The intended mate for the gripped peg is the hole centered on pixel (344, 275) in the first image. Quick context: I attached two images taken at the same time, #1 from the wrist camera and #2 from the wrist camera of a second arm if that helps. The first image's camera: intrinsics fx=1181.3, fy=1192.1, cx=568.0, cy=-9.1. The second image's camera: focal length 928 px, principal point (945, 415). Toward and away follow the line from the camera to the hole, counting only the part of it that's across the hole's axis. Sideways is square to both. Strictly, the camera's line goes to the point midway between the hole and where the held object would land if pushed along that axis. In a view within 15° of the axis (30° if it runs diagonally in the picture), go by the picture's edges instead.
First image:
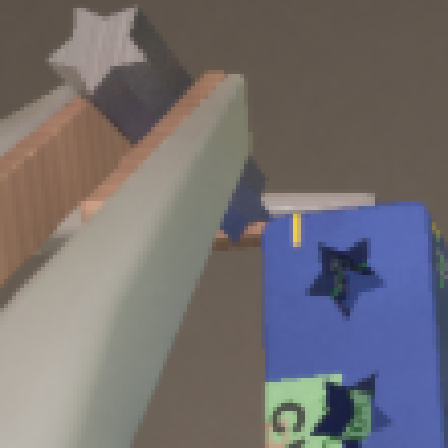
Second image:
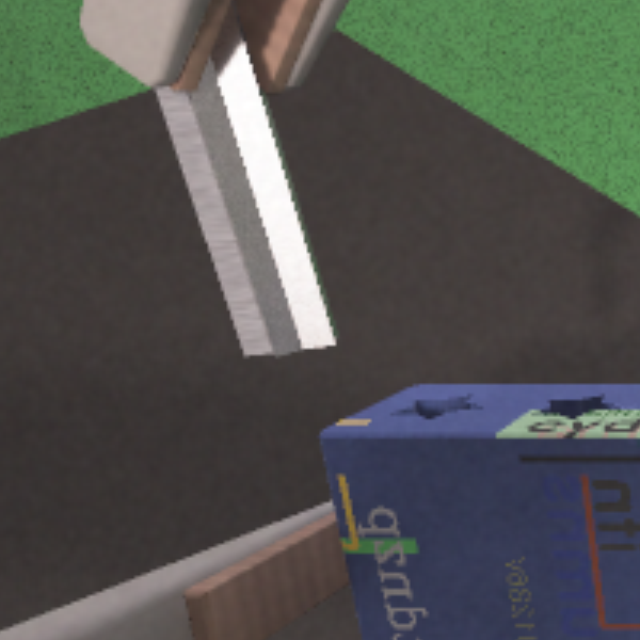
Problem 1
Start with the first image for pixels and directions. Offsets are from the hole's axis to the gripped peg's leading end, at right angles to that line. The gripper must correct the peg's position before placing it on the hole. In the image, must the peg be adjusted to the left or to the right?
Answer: To the right
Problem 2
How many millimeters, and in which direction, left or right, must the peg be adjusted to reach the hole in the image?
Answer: 12 mm, right
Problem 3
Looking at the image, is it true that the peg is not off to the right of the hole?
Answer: Yes
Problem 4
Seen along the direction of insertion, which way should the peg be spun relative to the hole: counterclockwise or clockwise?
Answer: It should be spun counterclockwise.
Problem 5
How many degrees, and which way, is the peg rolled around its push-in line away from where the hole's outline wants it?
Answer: 7° clockwise.
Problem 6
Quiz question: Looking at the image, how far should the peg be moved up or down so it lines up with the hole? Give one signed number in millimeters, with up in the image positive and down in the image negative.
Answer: -7 mm
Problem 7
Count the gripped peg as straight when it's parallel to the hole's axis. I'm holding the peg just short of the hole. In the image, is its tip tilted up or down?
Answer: Down
